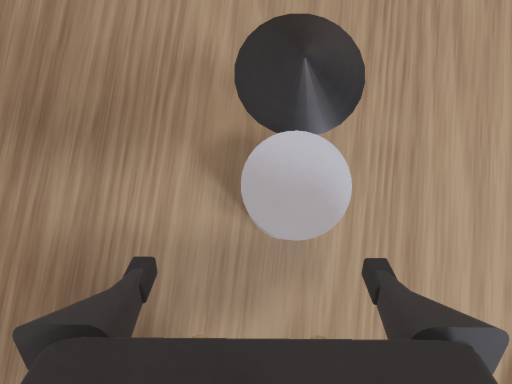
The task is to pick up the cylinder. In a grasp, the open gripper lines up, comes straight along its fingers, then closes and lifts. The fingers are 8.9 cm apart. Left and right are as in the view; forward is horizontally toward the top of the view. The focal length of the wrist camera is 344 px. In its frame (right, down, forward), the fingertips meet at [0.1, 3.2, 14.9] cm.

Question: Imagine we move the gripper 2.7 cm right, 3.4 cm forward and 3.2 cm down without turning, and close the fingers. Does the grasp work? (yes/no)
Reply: yes

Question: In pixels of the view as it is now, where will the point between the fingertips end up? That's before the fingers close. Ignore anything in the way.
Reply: [310, 195]

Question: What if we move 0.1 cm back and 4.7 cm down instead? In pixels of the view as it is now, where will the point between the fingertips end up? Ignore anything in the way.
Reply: [259, 261]

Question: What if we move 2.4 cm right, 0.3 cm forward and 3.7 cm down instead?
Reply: [303, 254]

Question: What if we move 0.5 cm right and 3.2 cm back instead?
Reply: [271, 342]
